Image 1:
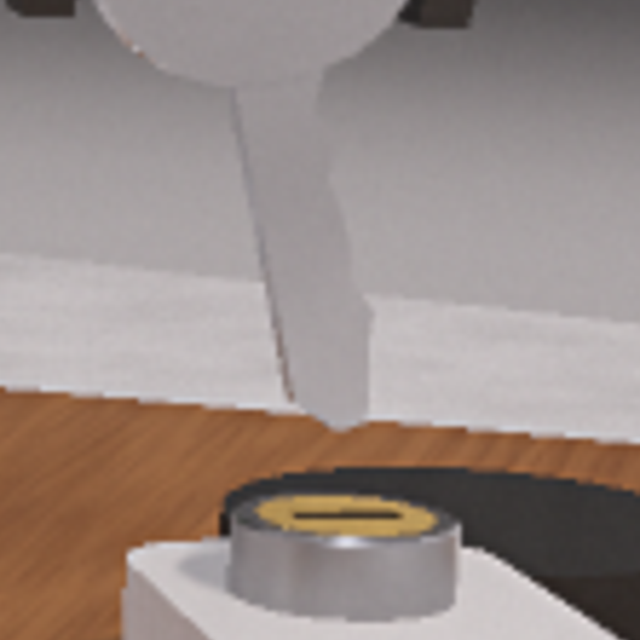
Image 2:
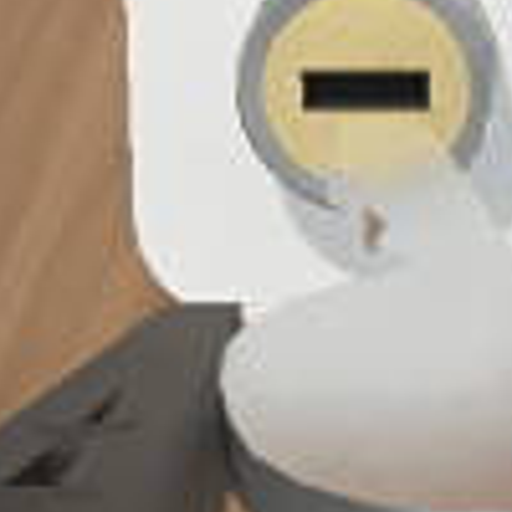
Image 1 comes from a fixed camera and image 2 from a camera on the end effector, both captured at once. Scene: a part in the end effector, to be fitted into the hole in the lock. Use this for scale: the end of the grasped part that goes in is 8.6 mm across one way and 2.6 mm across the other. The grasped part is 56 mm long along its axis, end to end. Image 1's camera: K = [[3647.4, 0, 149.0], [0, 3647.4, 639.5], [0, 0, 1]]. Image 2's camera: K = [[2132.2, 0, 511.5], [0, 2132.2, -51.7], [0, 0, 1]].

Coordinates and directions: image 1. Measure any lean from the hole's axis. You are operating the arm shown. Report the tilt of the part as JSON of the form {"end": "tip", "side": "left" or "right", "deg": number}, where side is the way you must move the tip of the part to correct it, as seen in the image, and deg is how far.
{"end": "tip", "side": "left", "deg": 14}
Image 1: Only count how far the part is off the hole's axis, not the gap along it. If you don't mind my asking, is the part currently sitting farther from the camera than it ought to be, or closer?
farther
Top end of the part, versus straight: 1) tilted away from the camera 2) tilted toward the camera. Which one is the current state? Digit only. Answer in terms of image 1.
2
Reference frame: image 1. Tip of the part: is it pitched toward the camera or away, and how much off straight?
Away, 3°
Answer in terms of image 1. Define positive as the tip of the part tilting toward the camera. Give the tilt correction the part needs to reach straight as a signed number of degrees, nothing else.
3
